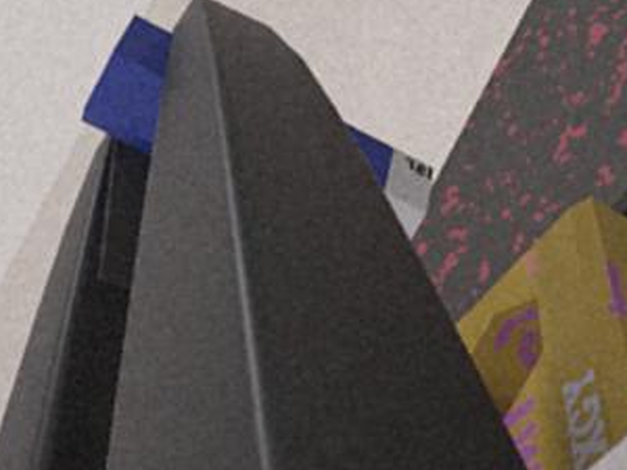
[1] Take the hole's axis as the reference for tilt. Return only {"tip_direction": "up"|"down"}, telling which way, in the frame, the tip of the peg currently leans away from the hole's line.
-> {"tip_direction": "up"}

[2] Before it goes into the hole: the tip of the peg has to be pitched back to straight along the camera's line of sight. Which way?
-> Away from the lens

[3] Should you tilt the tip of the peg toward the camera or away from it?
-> away

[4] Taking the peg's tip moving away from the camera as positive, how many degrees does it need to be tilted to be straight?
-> 3°

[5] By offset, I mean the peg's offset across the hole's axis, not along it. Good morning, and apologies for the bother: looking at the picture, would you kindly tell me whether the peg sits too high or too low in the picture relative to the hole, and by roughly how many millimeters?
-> Too high, by 8 mm

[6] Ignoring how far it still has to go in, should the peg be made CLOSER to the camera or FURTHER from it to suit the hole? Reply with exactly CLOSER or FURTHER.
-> CLOSER

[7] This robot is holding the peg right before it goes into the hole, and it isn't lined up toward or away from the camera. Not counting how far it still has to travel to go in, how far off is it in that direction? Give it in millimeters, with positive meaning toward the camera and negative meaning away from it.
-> -14 mm
